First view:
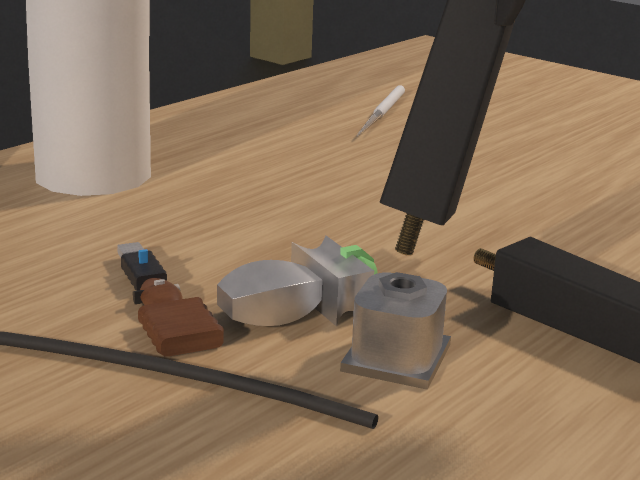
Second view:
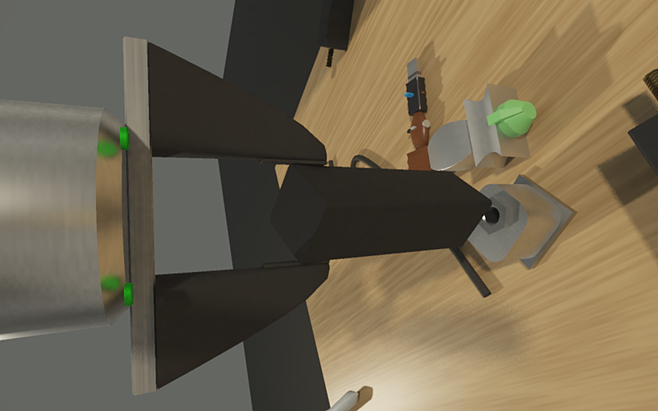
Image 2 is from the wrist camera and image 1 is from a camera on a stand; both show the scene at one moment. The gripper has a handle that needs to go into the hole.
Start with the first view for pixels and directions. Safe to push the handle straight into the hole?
Not yet. Tilt the handle's back end 13 degrees left and 6 degrees toward the camera, pivoting on its tip. Move the handle 0.6 mm right and 4.1 mm toward the camera. Then slide it straight in.

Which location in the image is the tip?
(403, 251)

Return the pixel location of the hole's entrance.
(402, 282)

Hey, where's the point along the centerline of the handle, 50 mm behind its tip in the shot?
(441, 136)

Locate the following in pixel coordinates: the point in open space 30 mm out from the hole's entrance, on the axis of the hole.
(407, 214)

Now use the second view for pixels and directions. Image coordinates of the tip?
(475, 208)

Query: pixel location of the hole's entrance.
(490, 215)

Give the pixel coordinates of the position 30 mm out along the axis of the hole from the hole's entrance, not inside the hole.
(447, 217)

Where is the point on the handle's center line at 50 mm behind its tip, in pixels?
(415, 210)

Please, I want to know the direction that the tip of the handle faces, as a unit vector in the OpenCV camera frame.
[0.78, -0.02, 0.63]

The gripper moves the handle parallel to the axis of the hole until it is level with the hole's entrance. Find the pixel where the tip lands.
(492, 208)

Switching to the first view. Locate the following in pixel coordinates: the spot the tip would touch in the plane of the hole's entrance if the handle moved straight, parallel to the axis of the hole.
(401, 278)

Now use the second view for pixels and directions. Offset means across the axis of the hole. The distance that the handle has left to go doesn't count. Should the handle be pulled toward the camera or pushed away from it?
pushed

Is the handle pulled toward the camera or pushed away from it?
pulled
